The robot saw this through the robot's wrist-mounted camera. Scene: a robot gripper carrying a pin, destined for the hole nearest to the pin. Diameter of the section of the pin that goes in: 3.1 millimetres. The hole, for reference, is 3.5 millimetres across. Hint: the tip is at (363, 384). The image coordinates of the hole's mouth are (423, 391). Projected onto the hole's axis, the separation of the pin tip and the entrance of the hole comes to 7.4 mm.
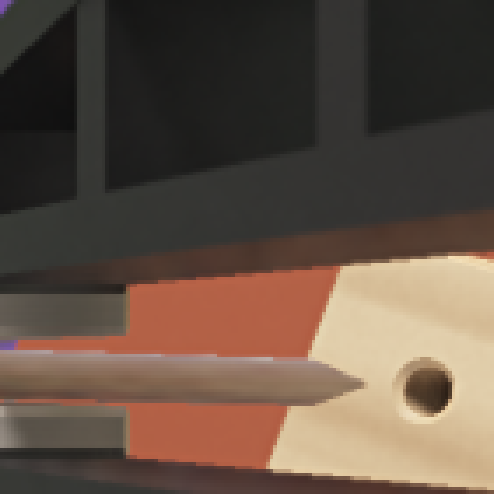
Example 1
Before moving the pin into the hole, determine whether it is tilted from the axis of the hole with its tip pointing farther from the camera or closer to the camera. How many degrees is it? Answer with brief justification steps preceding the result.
If it were straight, the pin would be seen about 31° from end-on
It's seen about 42° from end-on
Its back end leans 42 - 31 = 11° farther from the camera, so its tip points closer to the camera
Answer: 11° closer
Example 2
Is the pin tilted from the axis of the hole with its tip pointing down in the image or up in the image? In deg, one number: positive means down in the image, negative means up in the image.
-5
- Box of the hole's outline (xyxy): [399, 366, 448, 416]
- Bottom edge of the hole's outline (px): (418, 416)
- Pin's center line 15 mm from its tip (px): (191, 379)
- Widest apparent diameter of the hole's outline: 51 px
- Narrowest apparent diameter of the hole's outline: 48 px
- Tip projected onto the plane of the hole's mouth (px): (422, 393)
